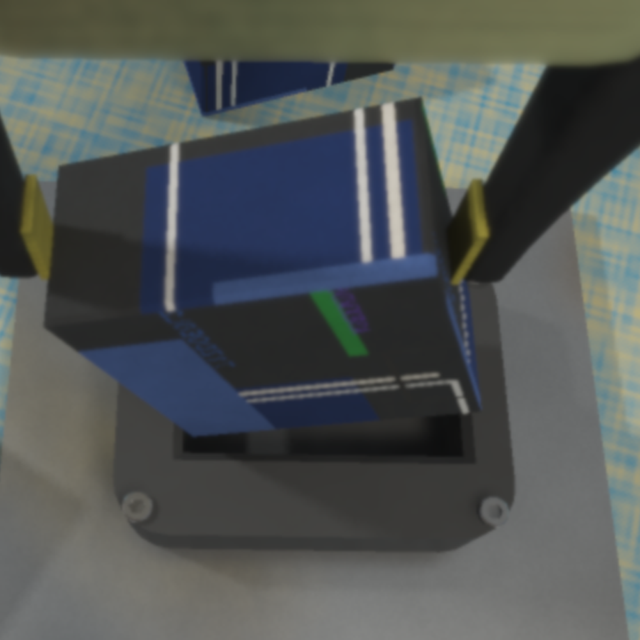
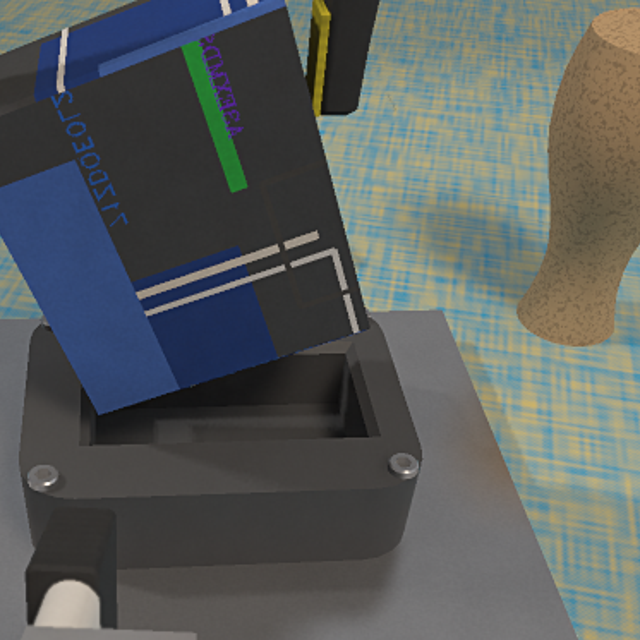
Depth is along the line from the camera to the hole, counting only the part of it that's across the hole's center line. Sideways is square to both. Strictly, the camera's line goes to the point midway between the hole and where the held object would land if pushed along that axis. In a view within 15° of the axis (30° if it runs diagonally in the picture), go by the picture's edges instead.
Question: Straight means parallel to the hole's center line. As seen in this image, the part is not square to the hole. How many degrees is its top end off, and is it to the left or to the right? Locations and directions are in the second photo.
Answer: 20 degrees, to the left
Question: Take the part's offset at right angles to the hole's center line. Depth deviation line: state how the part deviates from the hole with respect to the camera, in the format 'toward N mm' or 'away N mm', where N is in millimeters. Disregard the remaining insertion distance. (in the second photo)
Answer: away 1 mm
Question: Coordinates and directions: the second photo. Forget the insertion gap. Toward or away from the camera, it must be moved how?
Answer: Toward the camera
